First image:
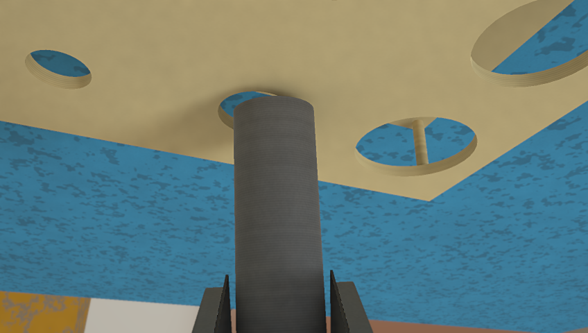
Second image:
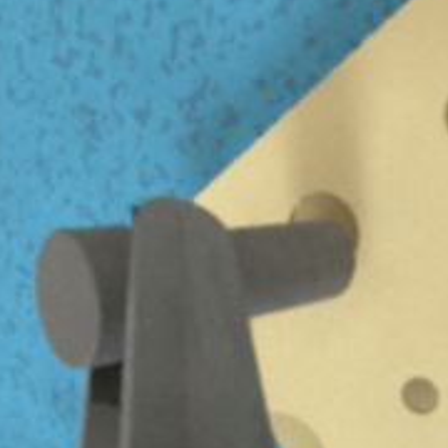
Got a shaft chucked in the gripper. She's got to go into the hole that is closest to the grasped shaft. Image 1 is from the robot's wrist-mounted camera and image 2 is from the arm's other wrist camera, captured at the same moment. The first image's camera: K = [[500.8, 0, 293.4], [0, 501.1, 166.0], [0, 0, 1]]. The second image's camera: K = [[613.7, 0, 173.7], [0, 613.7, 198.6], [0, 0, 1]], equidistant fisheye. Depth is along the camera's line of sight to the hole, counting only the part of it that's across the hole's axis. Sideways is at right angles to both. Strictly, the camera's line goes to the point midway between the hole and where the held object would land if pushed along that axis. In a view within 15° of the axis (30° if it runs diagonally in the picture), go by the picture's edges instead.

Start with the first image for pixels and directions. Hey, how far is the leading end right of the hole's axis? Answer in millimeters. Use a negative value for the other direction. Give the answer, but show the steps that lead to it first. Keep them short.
Leading end at (273, 112), hole at (257, 114)
Gap along the axis ≈ 2.8 mm
Pushed straight in, it lands at (274, 104)
Its miss has a component of 16.4 px right
Scale that way ≈ 3.22 px/mm
Offset = 16.4 / 3.22 = 5.1 mm
So: 5.1

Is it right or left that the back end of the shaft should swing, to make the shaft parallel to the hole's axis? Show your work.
Leading end at (273, 112)
50 mm back along its center line: (279, 281)
If it were straight, that would be at (266, 274)
The difference has a component of 14.3 px right
At about 3.75 px/mm, that's 14.3 / 3.75 = 3.8 mm
Its back end leans asin(3.8 / 50) = 4° that way, so its leading end points left
So: left

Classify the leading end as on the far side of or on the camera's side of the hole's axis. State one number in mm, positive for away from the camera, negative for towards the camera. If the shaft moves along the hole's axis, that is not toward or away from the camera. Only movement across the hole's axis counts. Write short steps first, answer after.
The first image: leading end at (273, 112), hole at (257, 114)
The second image: leading end at (323, 259), hole at (322, 232)
Let g be the gap along the axis, d the offset away from the first image's camera, and s the offset to the right in the first image
s ≈ 5.1 mm
In the first image it looks -1.1 mm out along the axis: 0.83 g + 0.55 d - 0.01 s = -1.1
In the second image it looks 7.9 mm across the axis (down is positive): -0.85 d + 0.53 s = 7.9
Solving: g = 2.8 mm, d = -6.1 mm
So: -6.1

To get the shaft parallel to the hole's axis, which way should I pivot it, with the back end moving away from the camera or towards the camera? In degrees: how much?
towards, 12°

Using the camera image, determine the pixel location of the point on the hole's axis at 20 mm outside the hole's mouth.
(253, 171)

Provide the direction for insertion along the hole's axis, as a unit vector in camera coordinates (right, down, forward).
[0.02, -0.89, 0.46]

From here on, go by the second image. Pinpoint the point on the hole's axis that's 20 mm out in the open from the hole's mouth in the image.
(288, 243)

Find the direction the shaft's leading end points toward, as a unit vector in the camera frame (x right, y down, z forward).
[0.80, -0.04, 0.60]

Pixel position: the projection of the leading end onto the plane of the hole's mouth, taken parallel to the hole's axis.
(327, 257)

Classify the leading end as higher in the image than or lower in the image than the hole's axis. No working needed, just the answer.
lower

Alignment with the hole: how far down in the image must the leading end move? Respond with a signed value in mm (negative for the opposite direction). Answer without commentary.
-7.8

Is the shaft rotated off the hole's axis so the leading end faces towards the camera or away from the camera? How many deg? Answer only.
towards, 10°

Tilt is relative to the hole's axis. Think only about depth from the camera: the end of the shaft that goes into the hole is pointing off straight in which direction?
Toward the camera
